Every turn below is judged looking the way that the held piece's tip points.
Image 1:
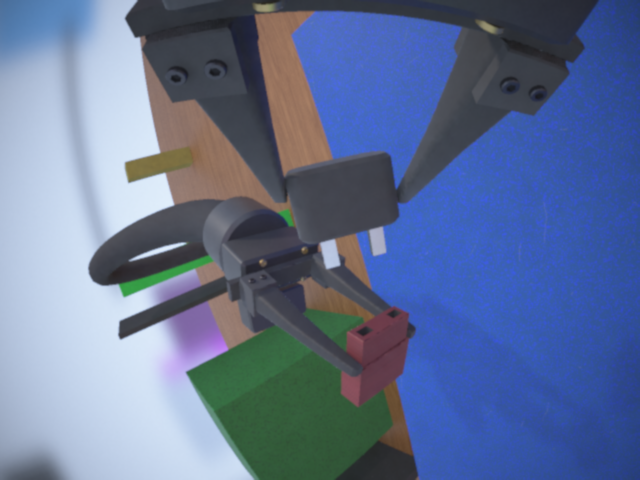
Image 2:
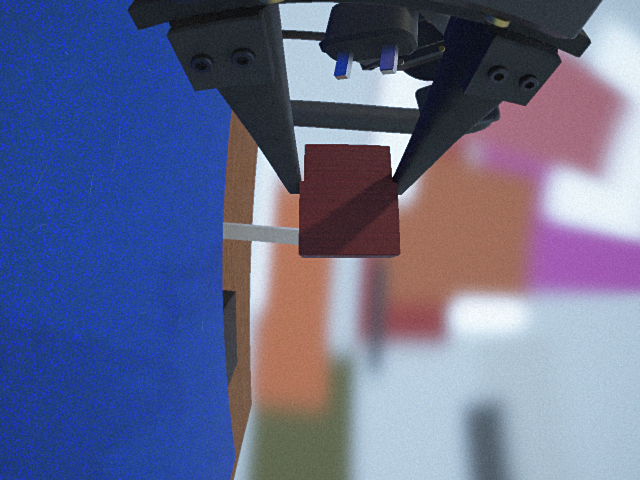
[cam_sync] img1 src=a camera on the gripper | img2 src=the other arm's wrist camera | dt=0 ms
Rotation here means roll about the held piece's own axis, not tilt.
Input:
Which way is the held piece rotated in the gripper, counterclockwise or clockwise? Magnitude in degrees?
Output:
Counterclockwise, 9°
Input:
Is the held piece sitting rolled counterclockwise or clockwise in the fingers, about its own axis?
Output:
Counterclockwise
